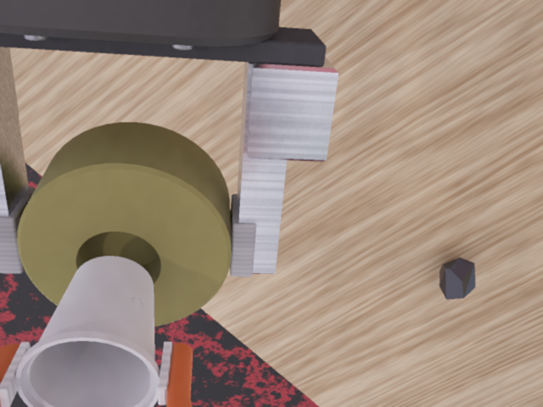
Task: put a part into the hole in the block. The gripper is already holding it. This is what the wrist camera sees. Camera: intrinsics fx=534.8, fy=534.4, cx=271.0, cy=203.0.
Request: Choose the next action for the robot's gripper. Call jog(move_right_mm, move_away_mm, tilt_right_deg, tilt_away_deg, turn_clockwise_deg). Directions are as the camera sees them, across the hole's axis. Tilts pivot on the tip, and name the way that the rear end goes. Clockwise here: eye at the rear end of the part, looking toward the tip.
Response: jog(0.0, 0.0, 0, 0, 0)
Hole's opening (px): (119, 264)
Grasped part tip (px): (113, 286)
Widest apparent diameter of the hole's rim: 86 px
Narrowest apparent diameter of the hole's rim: 63 px
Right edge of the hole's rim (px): (160, 273)
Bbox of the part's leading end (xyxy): [73, 256, 153, 314]
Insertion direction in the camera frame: [-0.08, -0.55, 0.83]
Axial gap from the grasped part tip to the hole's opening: 9.9 mm
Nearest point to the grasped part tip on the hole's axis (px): (113, 286)
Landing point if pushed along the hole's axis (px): (119, 264)
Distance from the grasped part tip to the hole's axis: 0.0 mm
